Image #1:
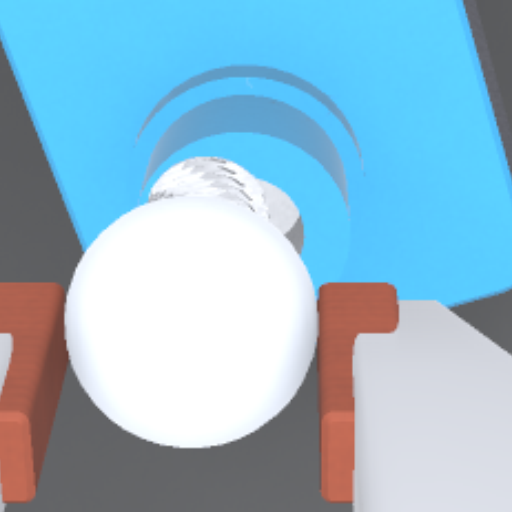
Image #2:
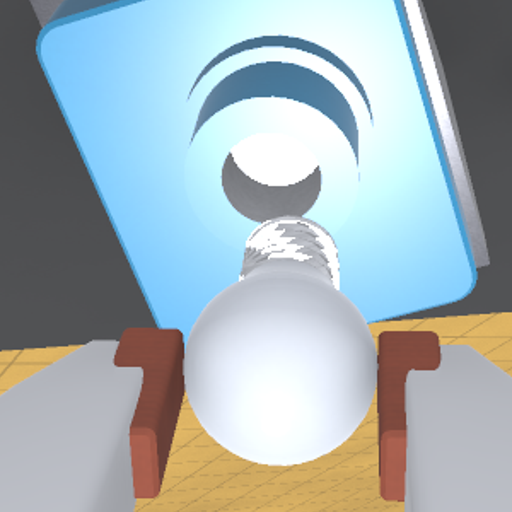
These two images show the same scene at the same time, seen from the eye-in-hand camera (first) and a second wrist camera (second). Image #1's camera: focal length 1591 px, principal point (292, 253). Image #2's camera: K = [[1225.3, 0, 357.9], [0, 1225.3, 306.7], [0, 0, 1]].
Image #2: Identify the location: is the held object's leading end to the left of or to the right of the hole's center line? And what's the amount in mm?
3.6 mm right

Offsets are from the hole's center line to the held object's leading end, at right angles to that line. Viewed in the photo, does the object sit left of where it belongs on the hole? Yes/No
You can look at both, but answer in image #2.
No

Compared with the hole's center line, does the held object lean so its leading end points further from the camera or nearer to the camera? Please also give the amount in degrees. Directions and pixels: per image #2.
0 degrees

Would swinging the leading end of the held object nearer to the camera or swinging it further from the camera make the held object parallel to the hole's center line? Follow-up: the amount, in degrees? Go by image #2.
0 degrees

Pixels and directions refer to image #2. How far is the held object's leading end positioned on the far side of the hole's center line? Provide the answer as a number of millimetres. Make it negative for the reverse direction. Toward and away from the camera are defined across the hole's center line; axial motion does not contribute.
+5.7

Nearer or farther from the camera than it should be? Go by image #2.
farther
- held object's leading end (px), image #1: (207, 211)
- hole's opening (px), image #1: (242, 235)
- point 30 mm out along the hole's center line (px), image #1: (230, 365)
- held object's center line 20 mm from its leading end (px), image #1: (195, 296)
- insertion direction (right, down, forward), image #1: [0.00, -0.38, 0.92]
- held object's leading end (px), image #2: (291, 256)
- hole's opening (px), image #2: (271, 179)
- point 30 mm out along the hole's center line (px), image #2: (254, 297)
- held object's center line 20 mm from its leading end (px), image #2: (283, 342)
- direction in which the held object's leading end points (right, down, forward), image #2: [0.00, -0.51, 0.86]
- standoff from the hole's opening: 9.3 mm
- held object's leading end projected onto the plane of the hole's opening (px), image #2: (294, 222)
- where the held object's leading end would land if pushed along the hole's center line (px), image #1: (212, 179)

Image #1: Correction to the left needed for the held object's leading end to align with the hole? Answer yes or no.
no

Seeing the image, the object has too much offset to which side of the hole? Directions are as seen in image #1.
The left
